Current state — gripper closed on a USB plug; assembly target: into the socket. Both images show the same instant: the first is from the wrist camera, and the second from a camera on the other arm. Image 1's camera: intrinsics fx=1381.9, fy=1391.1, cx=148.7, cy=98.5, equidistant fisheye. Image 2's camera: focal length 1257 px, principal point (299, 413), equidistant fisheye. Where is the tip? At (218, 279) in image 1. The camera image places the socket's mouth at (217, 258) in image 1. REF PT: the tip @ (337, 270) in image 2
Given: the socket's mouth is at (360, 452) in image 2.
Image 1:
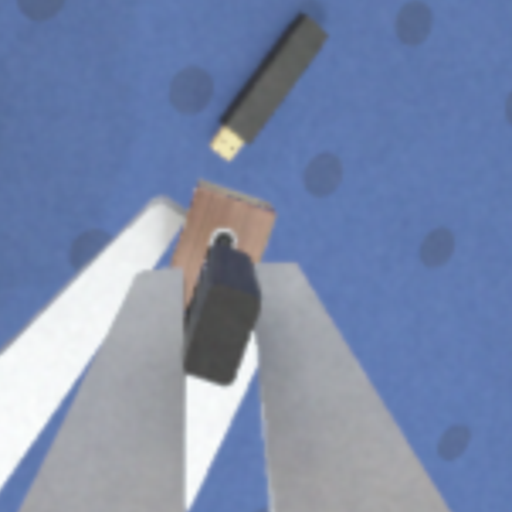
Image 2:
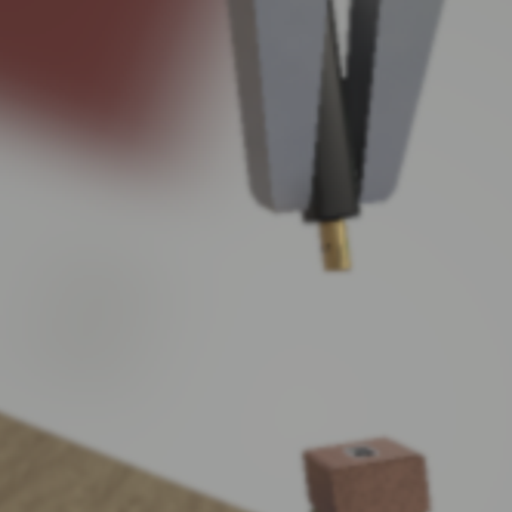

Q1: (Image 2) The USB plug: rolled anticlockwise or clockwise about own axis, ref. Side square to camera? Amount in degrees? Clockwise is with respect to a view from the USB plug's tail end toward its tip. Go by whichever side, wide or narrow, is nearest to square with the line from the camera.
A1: Anticlockwise, 13 degrees

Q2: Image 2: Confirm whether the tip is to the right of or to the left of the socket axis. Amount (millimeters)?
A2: 0 mm

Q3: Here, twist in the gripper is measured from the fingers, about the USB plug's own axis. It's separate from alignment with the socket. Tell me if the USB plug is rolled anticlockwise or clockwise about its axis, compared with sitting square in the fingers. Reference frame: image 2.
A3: Clockwise
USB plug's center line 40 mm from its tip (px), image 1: (221, 326)
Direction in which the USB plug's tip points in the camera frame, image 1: [0.04, 0.00, 1.00]
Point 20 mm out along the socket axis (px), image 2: (343, 310)
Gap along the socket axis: 26 mm
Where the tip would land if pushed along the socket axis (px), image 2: (360, 452)
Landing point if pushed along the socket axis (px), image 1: (217, 258)
